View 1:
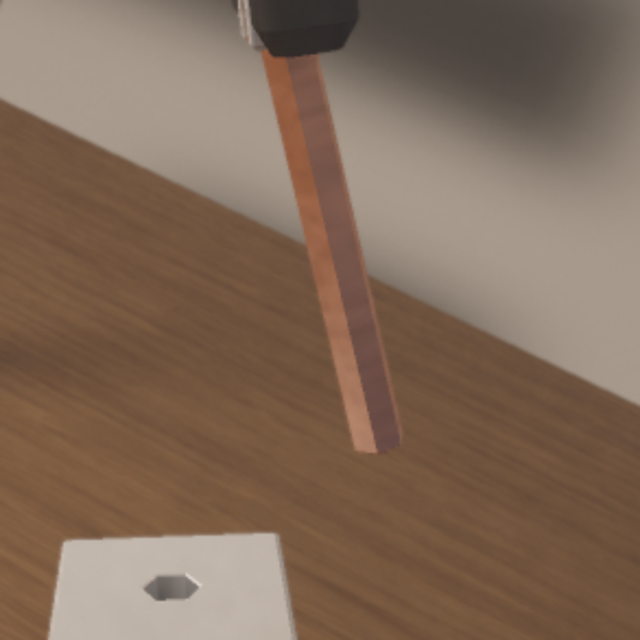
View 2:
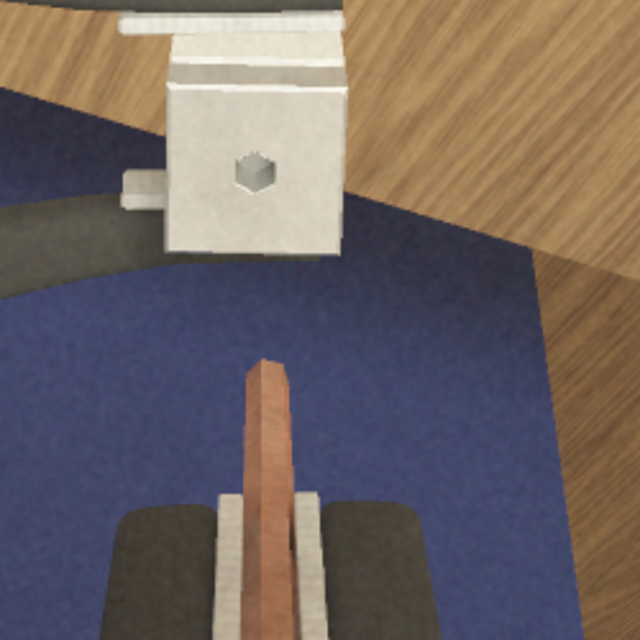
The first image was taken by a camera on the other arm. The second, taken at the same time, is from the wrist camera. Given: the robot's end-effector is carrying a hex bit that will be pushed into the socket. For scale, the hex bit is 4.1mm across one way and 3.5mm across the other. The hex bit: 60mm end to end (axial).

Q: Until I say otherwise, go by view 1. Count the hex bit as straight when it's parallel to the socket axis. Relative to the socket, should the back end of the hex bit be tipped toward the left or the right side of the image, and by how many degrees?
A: Toward the right side, 12.5 degrees

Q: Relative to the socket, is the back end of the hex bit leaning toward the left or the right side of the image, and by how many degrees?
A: Toward the left side, 12.5 degrees

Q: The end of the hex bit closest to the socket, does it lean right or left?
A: It leans right.

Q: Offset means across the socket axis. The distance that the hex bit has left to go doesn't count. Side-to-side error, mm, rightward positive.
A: 16.2 mm

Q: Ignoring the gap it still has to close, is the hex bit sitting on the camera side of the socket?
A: No

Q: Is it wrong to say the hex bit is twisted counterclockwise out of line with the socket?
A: No
